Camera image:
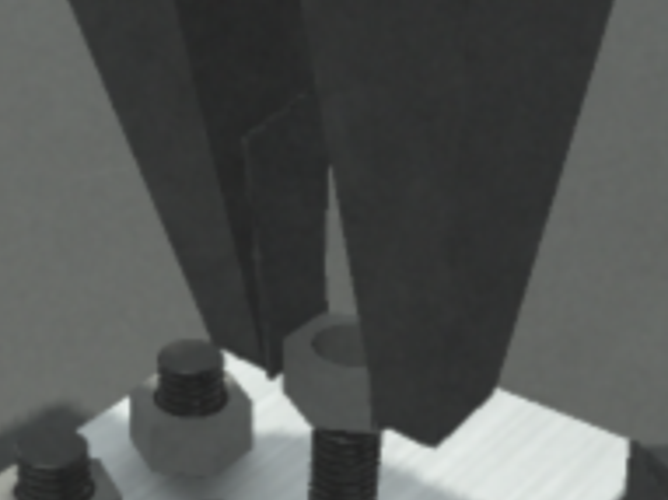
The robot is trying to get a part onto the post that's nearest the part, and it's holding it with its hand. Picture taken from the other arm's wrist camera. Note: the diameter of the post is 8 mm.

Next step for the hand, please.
It's lined up and straight, so slide it straight on.
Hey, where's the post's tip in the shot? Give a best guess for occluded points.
(348, 421)
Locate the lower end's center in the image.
(349, 399)
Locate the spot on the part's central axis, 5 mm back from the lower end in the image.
(352, 359)
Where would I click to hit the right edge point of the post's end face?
(383, 423)
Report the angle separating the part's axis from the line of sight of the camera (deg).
57.7°
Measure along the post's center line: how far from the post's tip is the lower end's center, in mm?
2.8 mm
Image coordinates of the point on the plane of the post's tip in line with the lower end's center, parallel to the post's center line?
(348, 421)
